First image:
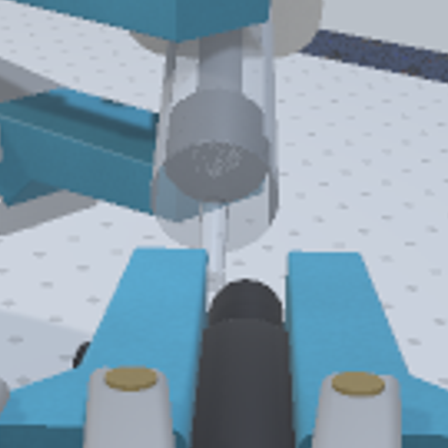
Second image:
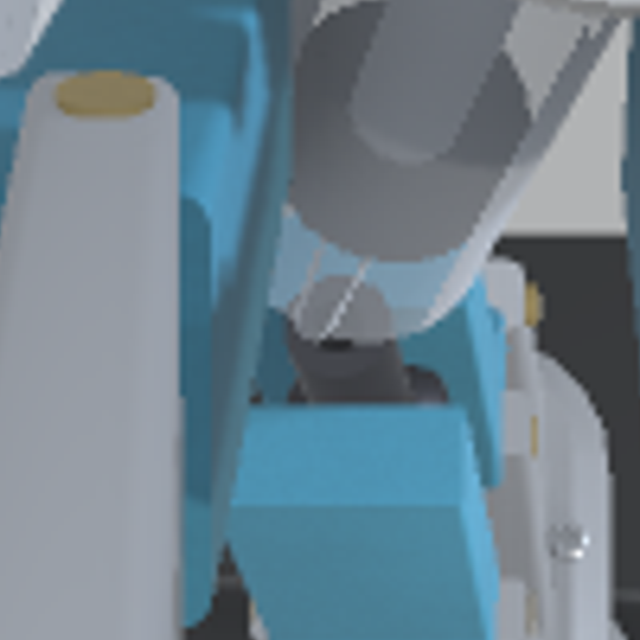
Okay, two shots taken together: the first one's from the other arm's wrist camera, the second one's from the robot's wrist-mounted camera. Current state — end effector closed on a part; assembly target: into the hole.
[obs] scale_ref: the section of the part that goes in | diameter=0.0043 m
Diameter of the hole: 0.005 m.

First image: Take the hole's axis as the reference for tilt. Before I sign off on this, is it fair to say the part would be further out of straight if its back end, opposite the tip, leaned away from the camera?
No
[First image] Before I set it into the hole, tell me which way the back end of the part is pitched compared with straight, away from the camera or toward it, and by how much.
Toward the camera by 16°
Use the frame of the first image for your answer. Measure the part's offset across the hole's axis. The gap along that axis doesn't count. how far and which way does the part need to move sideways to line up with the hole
5 mm right
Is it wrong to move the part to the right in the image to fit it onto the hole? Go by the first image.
No
